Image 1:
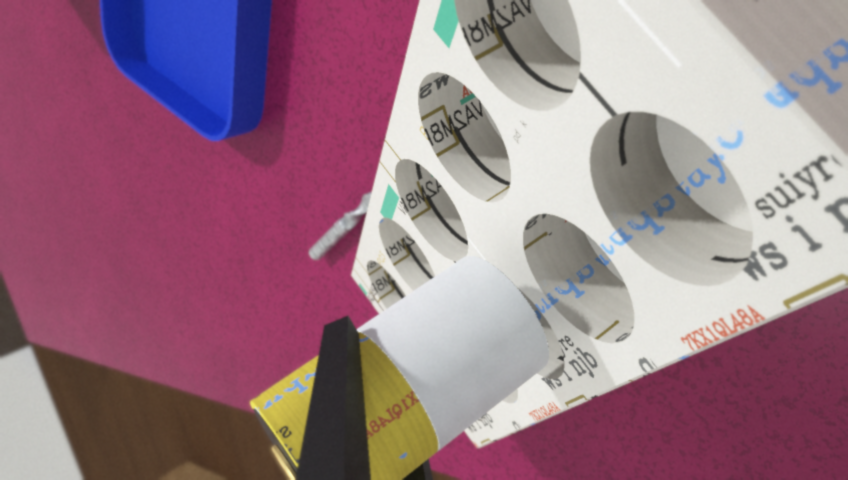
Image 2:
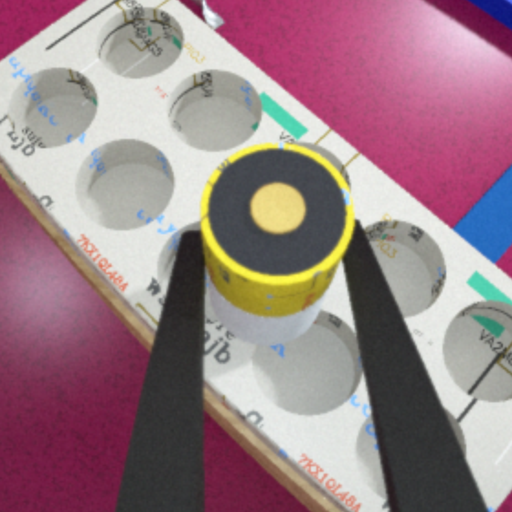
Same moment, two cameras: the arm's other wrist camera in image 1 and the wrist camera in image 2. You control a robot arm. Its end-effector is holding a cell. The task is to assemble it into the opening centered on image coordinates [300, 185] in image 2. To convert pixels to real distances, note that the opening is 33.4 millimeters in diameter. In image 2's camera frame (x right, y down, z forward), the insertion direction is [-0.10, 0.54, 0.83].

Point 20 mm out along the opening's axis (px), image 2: (306, 157)
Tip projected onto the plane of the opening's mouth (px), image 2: (265, 299)
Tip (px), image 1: (502, 312)
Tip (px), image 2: (266, 291)
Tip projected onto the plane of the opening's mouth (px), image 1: (529, 292)

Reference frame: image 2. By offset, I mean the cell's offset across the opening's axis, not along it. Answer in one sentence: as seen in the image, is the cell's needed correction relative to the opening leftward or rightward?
Its needed correction is rightward.

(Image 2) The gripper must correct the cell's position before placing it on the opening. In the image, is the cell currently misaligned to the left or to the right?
To the left
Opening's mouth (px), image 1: (430, 211)
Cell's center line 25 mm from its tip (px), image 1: (422, 370)
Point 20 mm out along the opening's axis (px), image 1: (372, 247)

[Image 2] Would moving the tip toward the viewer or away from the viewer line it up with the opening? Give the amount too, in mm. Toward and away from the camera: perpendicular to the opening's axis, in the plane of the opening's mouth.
40.4 mm away

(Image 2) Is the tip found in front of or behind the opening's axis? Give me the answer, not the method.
In front
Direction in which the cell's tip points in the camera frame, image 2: [-0.10, 0.54, 0.83]
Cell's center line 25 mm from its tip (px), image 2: (269, 264)
